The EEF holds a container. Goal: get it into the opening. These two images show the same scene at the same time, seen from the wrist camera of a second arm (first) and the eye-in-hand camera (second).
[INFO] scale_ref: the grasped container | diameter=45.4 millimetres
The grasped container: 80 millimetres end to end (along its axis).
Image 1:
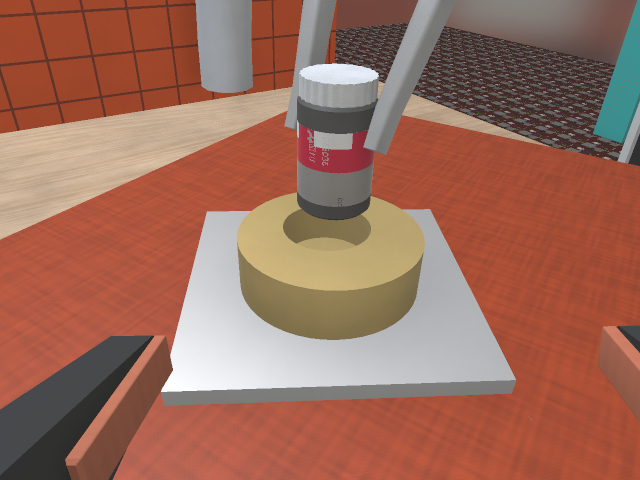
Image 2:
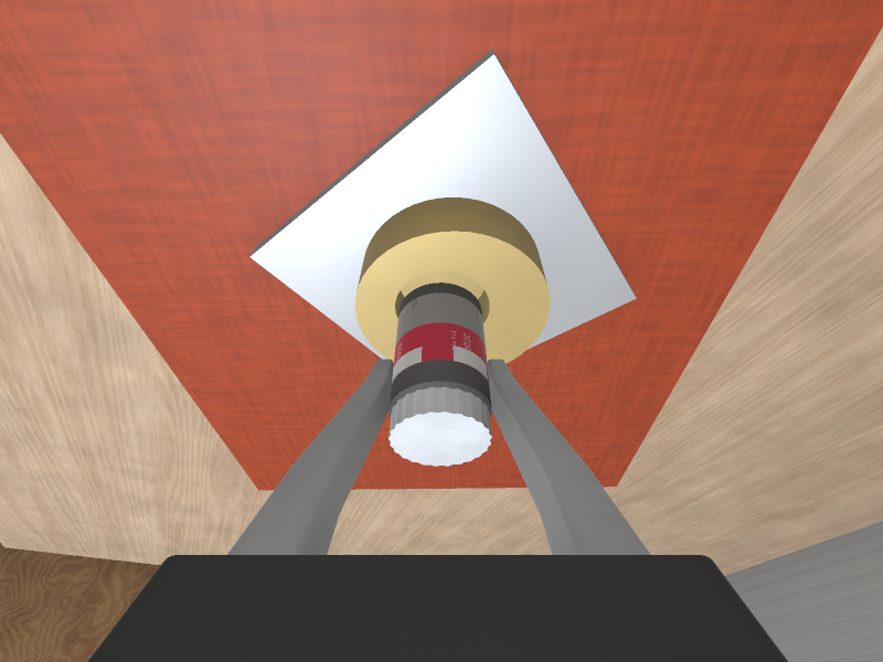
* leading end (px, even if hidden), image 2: (440, 312)
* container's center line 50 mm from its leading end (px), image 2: (440, 384)
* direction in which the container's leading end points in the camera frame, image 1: [-0.02, 0.84, 0.54]
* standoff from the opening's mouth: 12.2 mm
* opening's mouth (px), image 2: (442, 309)

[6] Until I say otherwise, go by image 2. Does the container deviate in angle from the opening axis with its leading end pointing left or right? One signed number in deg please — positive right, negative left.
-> 0
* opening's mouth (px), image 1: (327, 226)
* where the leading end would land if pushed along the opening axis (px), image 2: (440, 298)
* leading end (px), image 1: (333, 203)

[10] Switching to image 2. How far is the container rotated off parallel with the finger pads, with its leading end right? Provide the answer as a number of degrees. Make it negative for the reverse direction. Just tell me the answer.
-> 0
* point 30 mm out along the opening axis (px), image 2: (442, 346)
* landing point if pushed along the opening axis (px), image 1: (332, 220)
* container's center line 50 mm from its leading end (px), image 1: (336, 126)

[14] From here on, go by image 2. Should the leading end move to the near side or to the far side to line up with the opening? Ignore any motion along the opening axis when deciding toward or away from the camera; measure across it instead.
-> far side

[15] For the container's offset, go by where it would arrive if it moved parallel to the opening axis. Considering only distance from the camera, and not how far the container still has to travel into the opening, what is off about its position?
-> It is too close to the camera
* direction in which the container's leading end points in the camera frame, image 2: [0.00, -0.71, 0.71]

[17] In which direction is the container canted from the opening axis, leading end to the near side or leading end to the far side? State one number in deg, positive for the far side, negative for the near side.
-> 0

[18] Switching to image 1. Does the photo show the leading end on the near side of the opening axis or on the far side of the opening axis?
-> far side

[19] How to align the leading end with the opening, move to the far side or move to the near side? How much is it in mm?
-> near side, 7.6 mm
